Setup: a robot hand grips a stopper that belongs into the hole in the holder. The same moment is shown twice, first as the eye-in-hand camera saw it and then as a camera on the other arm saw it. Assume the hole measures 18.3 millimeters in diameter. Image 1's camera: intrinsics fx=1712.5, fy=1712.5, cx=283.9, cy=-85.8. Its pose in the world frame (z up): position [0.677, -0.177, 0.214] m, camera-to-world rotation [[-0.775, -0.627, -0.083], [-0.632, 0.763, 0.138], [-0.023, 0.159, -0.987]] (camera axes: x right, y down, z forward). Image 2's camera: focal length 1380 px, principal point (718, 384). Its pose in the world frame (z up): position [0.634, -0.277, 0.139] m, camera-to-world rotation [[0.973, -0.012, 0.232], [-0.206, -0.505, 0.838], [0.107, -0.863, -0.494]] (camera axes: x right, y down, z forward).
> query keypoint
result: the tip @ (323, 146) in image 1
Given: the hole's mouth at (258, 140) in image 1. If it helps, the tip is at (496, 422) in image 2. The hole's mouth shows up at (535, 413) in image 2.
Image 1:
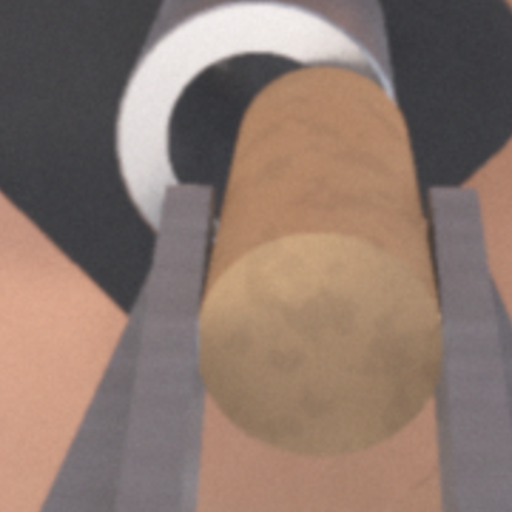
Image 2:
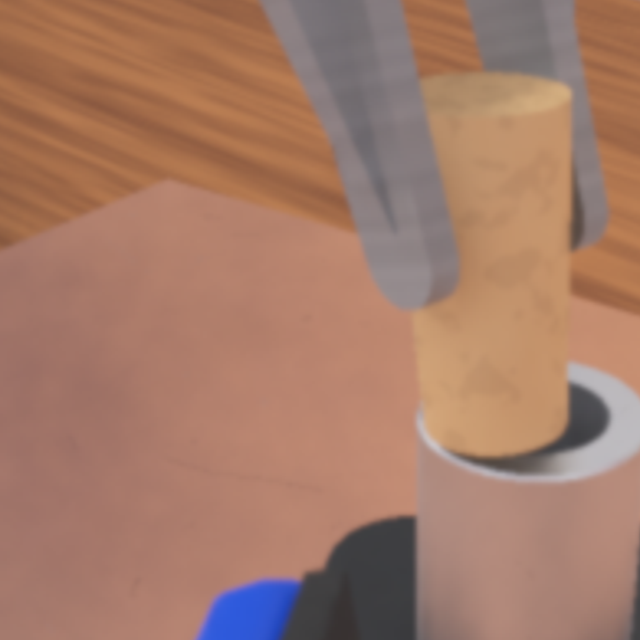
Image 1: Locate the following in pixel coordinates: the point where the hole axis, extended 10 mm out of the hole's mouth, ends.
(253, 172)

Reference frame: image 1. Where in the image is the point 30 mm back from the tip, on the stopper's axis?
(320, 292)

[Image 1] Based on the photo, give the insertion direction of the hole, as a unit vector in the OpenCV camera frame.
[0.02, -0.16, 0.99]

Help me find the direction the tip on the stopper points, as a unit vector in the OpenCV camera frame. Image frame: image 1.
[0.03, -0.26, 0.96]

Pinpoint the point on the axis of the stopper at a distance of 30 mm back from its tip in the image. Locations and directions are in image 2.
(484, 174)

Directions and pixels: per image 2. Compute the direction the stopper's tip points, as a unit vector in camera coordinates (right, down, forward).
[-0.03, 0.90, 0.43]

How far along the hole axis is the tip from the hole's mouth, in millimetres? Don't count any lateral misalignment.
1.3 mm

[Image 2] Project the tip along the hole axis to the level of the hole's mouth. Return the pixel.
(495, 431)

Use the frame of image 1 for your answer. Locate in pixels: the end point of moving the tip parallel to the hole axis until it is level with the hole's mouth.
(323, 142)

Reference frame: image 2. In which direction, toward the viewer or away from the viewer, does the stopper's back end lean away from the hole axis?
away

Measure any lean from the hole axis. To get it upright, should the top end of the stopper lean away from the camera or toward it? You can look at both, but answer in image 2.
toward

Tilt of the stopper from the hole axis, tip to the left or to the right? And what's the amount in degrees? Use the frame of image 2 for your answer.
right, 4 deg

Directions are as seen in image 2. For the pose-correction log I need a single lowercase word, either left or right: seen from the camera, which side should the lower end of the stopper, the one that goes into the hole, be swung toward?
left

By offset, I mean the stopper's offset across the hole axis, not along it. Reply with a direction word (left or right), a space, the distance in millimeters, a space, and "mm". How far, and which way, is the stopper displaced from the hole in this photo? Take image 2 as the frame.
left 4.6 mm

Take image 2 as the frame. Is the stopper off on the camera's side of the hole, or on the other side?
the camera's side

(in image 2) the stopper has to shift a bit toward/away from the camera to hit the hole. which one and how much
away, 4.5 mm
